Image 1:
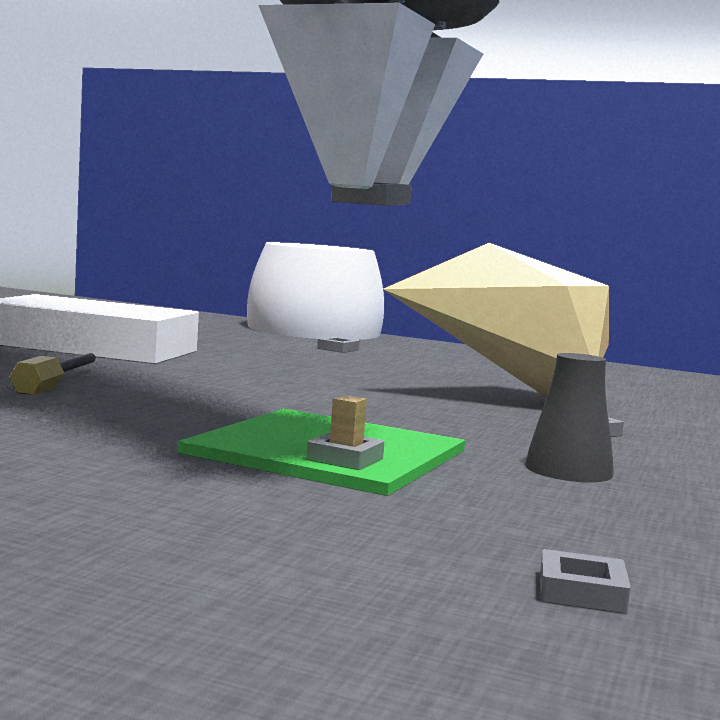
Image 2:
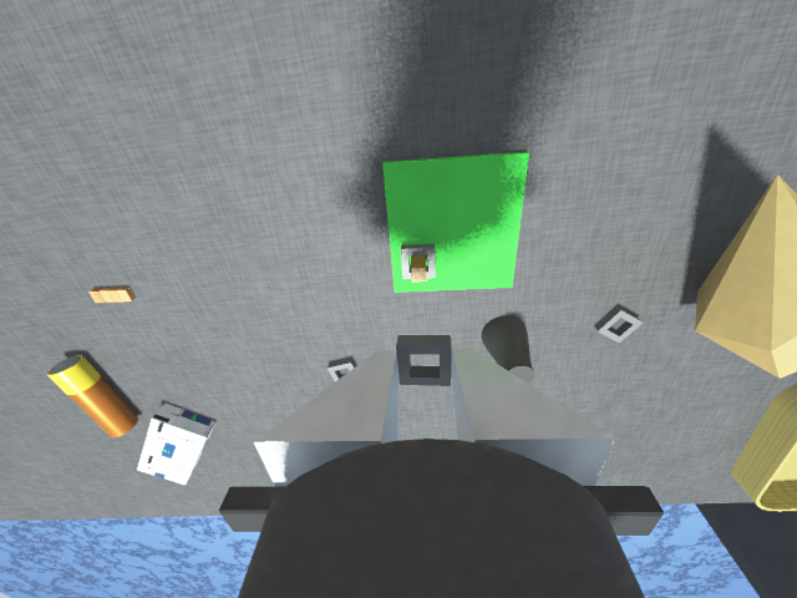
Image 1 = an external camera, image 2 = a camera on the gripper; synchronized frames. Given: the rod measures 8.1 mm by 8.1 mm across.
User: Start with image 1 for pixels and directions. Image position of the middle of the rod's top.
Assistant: [349, 398]
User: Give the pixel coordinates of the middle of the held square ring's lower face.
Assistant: [371, 203]
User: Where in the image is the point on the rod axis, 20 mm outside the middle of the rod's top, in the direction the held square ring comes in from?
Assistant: [354, 335]
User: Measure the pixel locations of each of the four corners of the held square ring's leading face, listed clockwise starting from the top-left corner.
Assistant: [329, 201], [356, 200], [411, 204], [387, 205]
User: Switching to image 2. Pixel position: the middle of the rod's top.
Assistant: [418, 275]
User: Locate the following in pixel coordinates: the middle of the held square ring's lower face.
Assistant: [424, 354]
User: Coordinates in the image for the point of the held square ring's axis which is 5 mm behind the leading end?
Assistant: [424, 364]
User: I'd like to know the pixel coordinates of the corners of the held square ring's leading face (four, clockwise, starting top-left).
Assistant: [397, 334], [451, 334], [450, 374], [401, 373]
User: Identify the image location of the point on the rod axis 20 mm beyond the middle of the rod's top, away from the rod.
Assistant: [419, 294]
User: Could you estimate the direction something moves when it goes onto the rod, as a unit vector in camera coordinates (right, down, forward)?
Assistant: [0.04, -0.52, 0.85]
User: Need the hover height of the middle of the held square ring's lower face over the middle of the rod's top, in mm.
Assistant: 60.8 mm
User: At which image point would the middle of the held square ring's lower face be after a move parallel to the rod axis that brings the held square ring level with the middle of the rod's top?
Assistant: [421, 277]
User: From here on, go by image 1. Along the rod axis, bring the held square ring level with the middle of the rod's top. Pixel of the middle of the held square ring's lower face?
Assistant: [355, 398]
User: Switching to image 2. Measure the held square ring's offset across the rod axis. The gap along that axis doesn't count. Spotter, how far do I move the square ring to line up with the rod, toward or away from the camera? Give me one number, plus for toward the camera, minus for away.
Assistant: +1.4 mm
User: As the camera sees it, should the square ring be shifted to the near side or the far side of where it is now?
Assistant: the near side
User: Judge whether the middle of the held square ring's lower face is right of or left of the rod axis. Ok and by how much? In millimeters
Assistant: right, 1.3 mm
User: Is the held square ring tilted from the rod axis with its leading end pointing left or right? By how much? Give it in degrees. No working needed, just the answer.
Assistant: right, 4°
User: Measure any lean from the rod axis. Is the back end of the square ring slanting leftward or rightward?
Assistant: It slants leftward.
